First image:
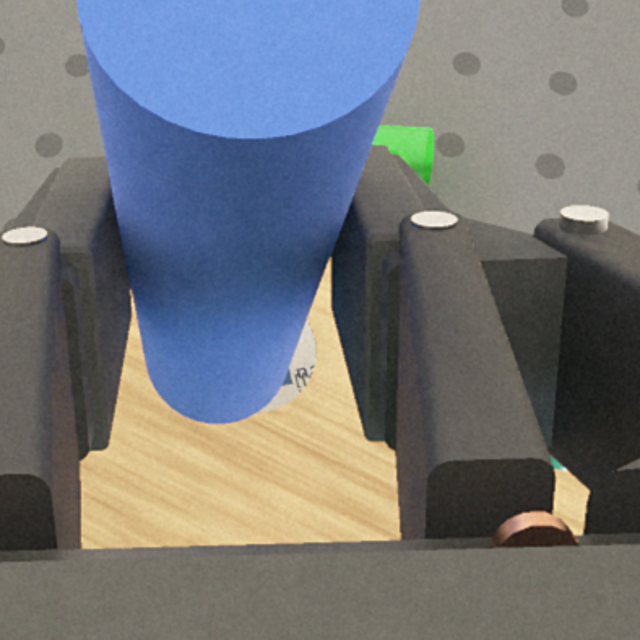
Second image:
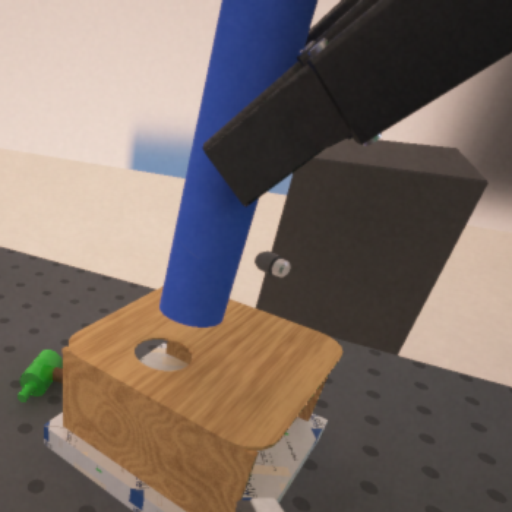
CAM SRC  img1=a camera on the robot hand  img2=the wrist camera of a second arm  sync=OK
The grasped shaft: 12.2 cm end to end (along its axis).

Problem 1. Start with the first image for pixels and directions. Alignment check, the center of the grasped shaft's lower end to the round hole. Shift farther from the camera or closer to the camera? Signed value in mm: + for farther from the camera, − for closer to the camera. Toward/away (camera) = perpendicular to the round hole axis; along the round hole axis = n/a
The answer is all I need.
9.5
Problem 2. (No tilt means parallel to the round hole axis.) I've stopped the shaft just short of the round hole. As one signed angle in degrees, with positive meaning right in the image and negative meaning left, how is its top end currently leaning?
2°
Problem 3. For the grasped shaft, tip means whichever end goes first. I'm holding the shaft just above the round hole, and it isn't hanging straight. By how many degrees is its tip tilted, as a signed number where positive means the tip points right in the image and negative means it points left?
-2°
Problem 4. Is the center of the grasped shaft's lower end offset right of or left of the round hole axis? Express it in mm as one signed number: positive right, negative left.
-7.4
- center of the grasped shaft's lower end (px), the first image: (217, 351)
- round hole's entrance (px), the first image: (252, 348)
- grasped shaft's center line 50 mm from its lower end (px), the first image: (224, 268)
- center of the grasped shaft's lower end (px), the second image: (191, 311)
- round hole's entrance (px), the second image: (163, 351)
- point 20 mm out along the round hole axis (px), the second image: (168, 316)
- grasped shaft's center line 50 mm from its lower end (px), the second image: (220, 194)
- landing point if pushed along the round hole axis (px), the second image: (181, 363)
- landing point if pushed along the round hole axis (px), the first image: (219, 390)
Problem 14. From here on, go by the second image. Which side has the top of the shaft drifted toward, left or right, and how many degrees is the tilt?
Right, 3°
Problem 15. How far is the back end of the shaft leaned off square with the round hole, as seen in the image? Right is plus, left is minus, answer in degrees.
3°
